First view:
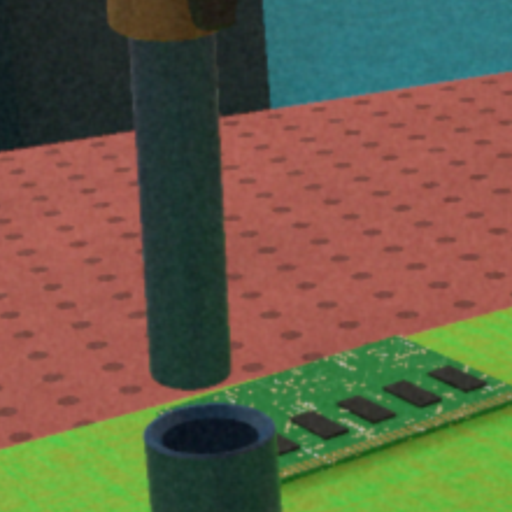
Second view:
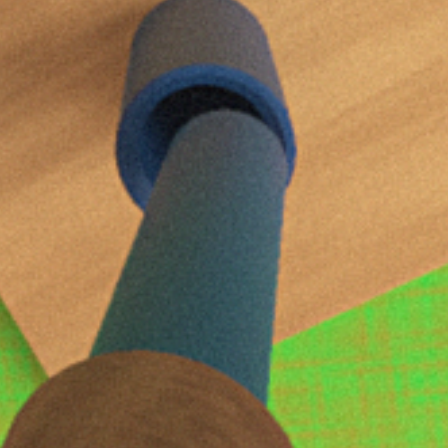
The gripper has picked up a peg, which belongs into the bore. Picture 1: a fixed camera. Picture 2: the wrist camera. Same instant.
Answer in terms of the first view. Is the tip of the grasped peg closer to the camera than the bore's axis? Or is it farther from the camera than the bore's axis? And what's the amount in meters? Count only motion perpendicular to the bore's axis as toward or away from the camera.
0.0016 m farther
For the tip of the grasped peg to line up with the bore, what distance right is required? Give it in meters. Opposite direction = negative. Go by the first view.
+0.0024
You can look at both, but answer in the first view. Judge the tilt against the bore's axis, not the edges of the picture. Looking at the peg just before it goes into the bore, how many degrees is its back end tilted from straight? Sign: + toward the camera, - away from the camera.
+6°
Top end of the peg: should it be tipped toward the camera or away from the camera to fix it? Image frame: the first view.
away
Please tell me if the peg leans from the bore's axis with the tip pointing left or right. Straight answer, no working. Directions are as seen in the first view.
Left
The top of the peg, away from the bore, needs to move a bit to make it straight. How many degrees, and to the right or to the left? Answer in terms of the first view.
2° to the left
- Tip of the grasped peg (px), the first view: [190, 370]
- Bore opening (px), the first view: [209, 428]
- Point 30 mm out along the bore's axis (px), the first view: [195, 269]
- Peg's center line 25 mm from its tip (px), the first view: [183, 242]
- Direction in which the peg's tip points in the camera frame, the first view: [0.08, 0.95, 0.32]
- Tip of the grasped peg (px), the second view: [226, 168]
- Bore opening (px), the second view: [205, 152]
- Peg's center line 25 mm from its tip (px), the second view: [207, 251]
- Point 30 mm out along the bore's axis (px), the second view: [210, 247]
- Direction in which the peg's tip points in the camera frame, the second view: [0.19, -0.20, 0.96]
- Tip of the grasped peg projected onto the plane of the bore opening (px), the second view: [223, 140]
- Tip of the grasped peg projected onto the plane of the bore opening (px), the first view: [195, 426]
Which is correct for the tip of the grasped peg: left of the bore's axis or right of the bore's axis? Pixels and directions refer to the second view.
Right
